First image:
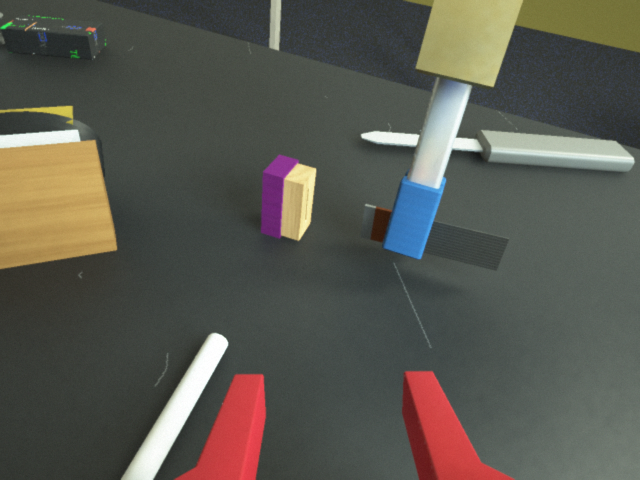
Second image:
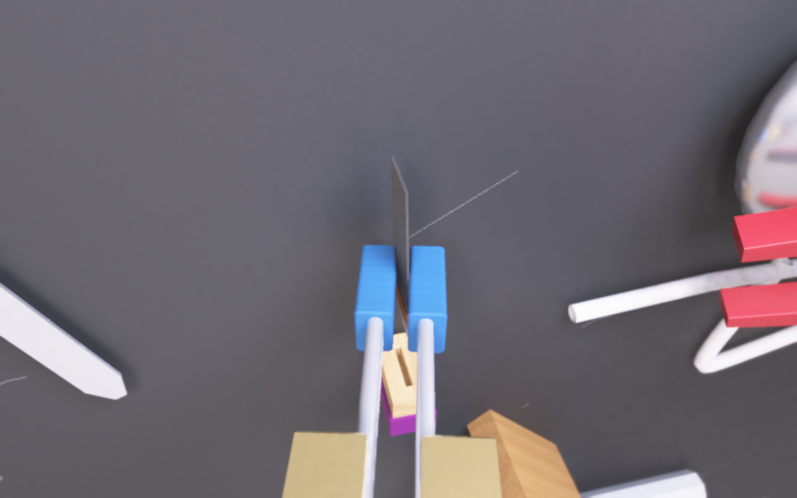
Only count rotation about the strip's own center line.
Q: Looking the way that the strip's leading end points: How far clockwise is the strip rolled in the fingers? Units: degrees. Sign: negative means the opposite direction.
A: -15
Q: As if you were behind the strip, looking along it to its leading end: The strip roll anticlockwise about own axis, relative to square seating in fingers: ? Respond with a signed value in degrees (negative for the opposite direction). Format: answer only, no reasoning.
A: 15
